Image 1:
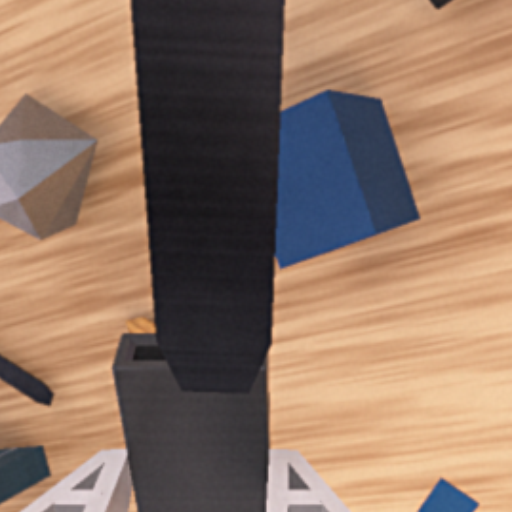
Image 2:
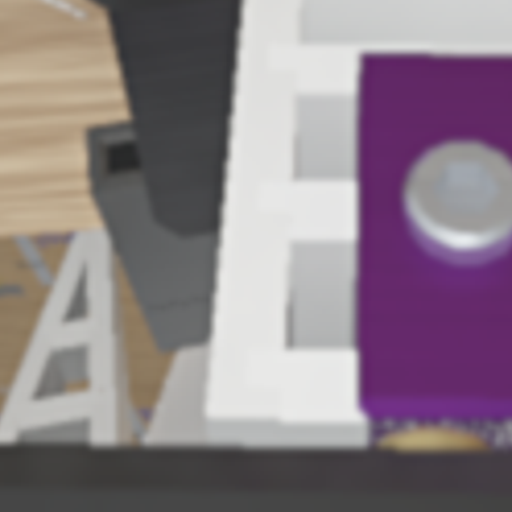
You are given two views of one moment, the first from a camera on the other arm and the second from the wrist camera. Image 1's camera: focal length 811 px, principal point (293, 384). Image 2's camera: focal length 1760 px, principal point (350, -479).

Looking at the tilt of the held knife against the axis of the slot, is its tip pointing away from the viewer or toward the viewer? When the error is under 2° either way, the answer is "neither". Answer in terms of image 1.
neither
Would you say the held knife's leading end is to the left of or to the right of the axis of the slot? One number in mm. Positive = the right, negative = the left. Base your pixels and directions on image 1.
2.6
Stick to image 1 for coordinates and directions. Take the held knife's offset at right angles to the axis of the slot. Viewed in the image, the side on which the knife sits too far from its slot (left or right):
Right
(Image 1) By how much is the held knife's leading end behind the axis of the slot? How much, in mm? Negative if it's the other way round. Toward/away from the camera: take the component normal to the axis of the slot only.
-11.8
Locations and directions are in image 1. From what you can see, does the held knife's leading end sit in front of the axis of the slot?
Yes
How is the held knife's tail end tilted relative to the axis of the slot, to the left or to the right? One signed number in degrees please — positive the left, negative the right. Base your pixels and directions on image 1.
-3
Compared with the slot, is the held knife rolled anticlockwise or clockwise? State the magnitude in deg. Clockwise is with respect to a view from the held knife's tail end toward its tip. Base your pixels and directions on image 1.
0°
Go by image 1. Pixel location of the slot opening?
(191, 348)
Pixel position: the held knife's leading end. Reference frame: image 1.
(215, 390)
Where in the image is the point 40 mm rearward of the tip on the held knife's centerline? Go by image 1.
(209, 62)
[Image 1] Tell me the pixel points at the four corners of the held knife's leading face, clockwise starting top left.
(182, 388), (248, 390), (248, 393), (181, 391)
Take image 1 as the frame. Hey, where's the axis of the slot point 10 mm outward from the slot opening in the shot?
(185, 286)
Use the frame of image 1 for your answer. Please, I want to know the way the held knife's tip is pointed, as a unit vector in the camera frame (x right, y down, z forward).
[-0.05, 0.77, 0.64]
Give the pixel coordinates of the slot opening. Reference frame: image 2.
(174, 144)
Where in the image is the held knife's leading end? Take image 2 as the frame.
(218, 229)
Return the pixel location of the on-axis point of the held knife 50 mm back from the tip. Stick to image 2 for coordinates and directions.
(191, 47)
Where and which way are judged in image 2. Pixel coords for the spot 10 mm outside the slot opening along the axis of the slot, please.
(163, 112)
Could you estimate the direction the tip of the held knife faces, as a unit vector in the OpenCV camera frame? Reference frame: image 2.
[-0.01, 0.64, 0.77]
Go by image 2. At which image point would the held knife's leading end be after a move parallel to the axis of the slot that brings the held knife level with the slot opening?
(220, 235)
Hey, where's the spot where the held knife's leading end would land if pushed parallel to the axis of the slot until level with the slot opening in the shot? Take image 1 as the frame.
(216, 402)
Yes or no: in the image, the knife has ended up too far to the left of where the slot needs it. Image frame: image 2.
No
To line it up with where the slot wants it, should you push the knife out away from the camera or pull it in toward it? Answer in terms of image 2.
Push out
